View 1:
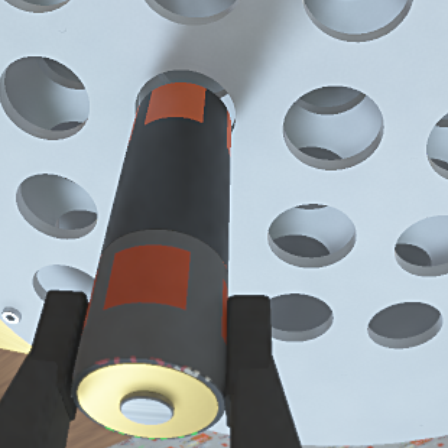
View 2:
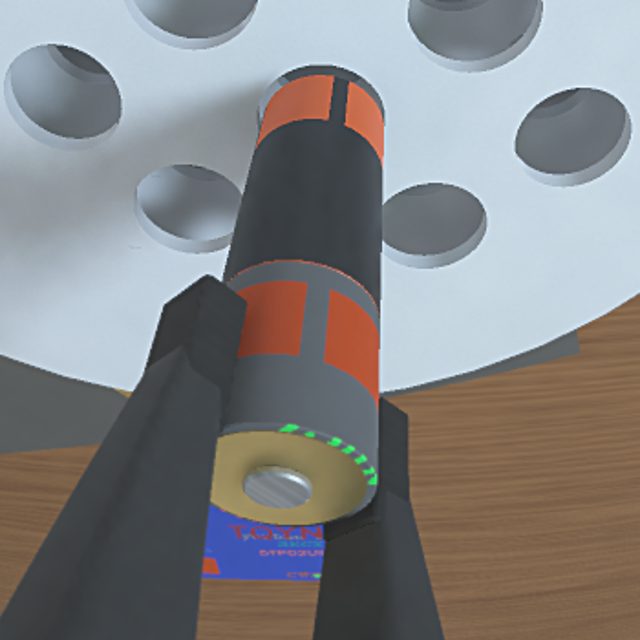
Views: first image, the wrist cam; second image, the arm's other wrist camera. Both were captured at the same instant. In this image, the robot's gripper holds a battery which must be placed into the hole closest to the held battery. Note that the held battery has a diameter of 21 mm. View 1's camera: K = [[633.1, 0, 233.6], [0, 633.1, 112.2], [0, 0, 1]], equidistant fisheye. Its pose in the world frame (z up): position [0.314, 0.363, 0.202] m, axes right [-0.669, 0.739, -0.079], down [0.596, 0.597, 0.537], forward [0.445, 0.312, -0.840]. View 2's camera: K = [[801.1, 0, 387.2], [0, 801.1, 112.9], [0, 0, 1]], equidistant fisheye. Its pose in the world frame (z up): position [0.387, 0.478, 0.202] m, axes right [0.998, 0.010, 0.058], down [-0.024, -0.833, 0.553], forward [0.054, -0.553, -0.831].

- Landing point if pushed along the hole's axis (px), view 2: (323, 118)
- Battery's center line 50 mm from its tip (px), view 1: (160, 296)
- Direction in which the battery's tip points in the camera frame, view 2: [0.01, -0.52, 0.85]
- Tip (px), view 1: (183, 123)
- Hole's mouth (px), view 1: (184, 114)
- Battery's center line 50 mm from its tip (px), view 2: (294, 345)
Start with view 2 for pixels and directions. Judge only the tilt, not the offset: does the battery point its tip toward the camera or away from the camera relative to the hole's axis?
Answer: Away
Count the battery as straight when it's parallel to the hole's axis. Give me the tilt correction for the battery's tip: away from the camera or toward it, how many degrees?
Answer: Toward the camera, 2°
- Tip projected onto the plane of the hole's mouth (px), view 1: (184, 116)
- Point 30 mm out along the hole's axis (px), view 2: (319, 235)
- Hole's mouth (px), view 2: (320, 120)
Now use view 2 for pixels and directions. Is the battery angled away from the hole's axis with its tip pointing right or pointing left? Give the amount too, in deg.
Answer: Right, 4 degrees
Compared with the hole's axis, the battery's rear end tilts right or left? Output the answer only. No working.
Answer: Left
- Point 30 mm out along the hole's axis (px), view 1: (161, 203)
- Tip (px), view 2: (323, 127)
